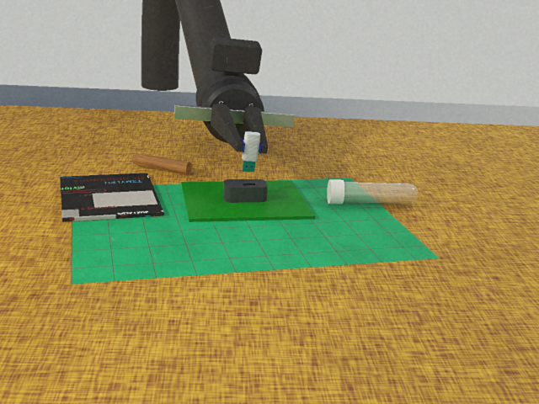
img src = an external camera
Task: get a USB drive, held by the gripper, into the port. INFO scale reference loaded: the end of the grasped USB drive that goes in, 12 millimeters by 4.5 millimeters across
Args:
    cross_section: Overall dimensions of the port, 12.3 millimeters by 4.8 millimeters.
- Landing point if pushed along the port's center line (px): (247, 180)
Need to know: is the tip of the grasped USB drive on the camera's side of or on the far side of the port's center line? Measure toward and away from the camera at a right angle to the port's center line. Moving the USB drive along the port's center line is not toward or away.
Far side
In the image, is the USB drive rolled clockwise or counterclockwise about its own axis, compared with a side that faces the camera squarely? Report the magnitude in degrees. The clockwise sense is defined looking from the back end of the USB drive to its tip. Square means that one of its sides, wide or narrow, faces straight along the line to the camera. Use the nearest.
Can't tell exactly from this view: probably between 10.0° clockwise and 29.0° counterclockwise. A closer look or another angle would help.
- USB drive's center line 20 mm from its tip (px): (250, 151)
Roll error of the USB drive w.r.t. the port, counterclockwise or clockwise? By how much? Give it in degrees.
Can't tell exactly from this view: somewhere between 8.0° clockwise and 30.0° counterclockwise. A closer look or another angle would help.
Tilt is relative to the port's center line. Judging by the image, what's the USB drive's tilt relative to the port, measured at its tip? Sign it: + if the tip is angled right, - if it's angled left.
-4.1°
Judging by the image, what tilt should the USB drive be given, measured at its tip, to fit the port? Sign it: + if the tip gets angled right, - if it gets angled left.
4.1°
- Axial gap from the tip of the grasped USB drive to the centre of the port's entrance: 9.2 mm
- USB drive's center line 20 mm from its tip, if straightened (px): (249, 151)
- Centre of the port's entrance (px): (249, 184)
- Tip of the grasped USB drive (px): (248, 171)
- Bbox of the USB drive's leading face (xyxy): [241, 170, 254, 172]
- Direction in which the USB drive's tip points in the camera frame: [-0.13, 0.92, 0.36]
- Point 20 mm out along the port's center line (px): (250, 164)
